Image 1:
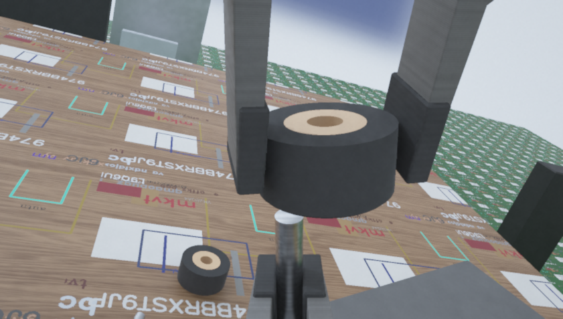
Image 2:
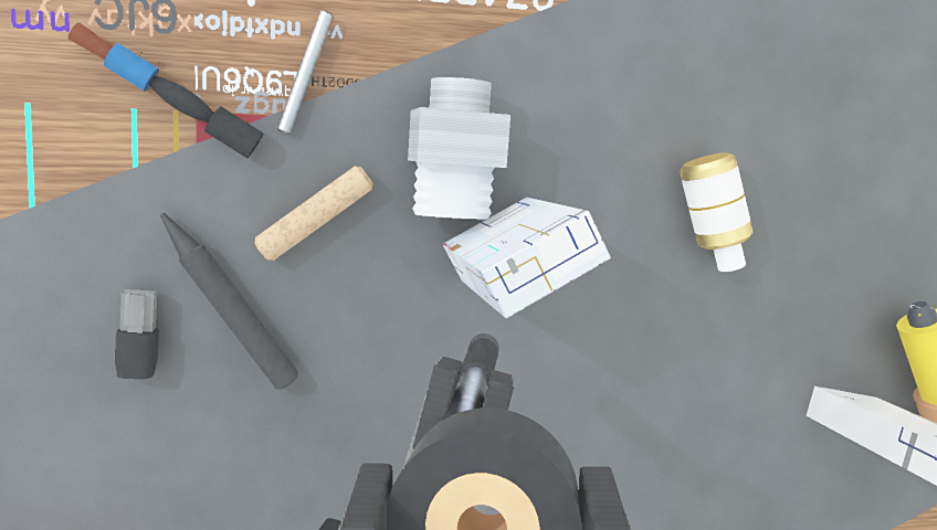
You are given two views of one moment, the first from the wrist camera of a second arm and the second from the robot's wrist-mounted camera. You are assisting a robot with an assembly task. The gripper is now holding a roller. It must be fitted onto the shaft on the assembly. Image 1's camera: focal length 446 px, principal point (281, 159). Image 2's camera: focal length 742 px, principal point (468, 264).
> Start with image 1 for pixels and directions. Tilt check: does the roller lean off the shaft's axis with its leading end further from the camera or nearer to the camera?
Nearer

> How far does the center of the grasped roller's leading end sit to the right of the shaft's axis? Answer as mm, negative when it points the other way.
10

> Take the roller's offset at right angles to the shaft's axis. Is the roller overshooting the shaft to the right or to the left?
right

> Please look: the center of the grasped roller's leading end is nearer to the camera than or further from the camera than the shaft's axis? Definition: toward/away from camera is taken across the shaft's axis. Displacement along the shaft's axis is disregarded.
Nearer

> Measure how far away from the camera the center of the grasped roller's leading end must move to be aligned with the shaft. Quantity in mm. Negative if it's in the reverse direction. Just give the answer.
2

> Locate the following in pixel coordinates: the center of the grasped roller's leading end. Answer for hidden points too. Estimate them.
(325, 186)

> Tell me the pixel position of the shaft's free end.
(289, 215)

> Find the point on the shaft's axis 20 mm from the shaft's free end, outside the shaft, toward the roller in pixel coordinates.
(288, 150)

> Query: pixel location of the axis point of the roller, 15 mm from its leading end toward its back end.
(325, 131)

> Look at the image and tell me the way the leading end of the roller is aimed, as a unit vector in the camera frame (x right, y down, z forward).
[0.04, 0.92, 0.38]

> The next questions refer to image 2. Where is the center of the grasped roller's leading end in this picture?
(490, 493)

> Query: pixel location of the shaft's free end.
(453, 448)

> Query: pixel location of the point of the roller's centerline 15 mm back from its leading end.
(483, 523)

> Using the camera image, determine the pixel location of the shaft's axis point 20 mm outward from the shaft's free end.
(441, 486)

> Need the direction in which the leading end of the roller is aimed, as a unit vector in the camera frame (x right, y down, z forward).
[0.11, -0.06, 0.99]

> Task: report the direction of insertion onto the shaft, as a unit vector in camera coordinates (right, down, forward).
[0.09, -0.12, 0.99]

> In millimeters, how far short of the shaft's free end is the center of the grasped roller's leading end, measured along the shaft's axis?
11 mm

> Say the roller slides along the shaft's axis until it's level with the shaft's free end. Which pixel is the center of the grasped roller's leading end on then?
(493, 471)

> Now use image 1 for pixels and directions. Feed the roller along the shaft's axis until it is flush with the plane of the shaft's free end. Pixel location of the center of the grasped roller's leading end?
(324, 221)
